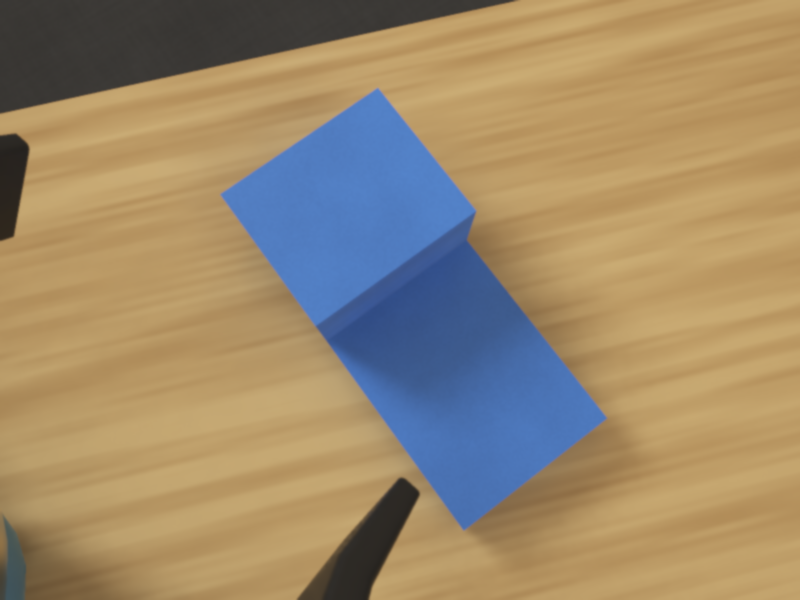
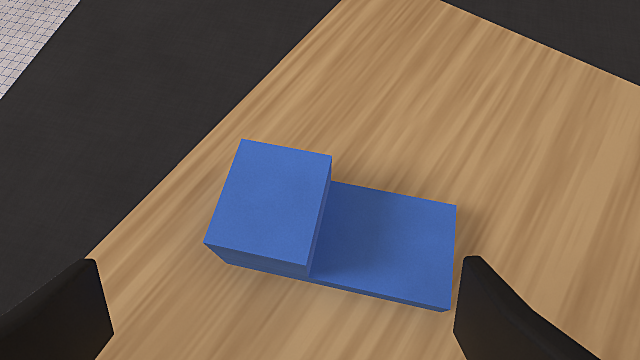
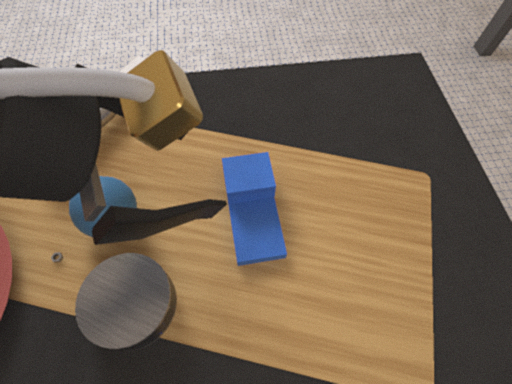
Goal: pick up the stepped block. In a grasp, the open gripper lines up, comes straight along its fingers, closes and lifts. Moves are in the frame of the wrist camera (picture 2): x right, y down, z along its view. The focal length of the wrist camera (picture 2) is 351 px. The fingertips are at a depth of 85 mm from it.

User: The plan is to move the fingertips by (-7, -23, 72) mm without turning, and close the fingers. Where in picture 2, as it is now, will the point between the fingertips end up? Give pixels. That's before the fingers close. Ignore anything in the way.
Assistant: (284, 193)

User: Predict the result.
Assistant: It's held firmly, and lifts cleanly.

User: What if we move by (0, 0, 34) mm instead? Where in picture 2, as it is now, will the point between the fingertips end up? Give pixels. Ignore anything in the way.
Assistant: (292, 264)

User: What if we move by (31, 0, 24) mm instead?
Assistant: (388, 272)

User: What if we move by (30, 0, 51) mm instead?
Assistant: (373, 253)

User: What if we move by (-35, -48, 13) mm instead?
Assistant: (161, 107)

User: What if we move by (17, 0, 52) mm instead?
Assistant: (339, 253)

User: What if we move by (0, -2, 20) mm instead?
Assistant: (288, 268)
